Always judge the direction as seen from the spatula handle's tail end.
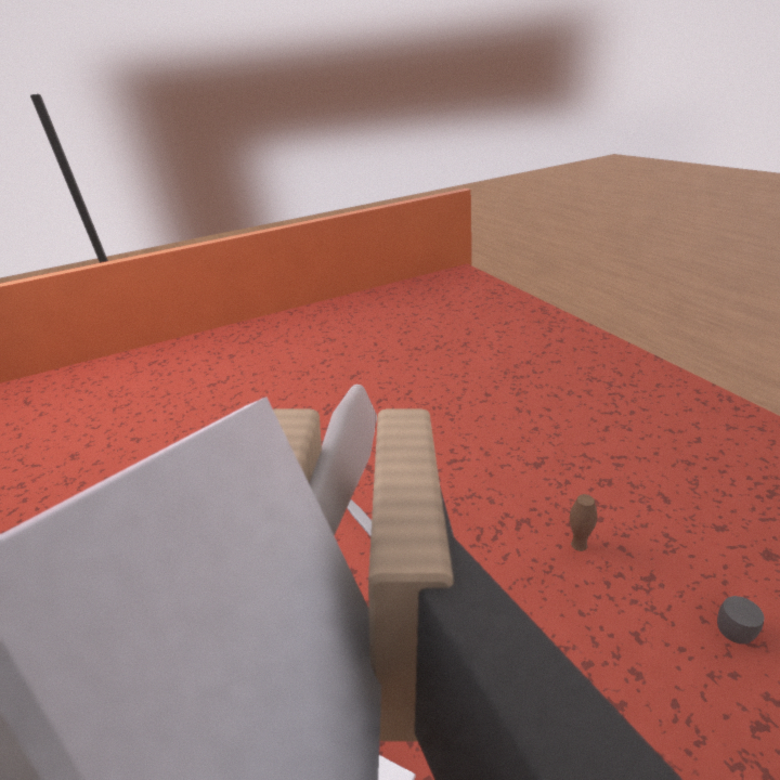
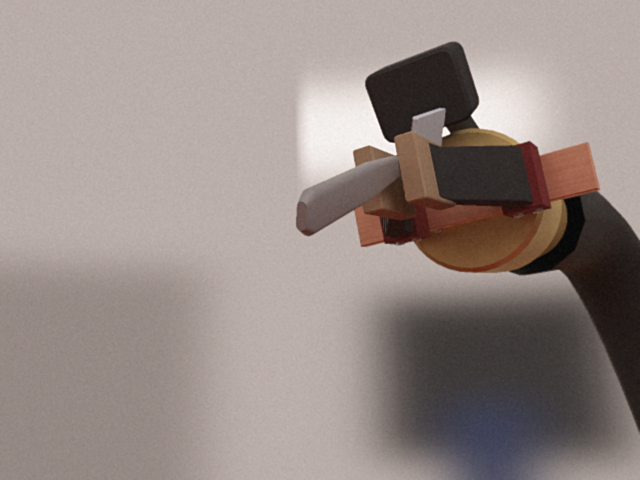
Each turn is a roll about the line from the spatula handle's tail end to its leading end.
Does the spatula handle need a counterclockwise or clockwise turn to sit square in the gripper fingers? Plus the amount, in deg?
24° clockwise
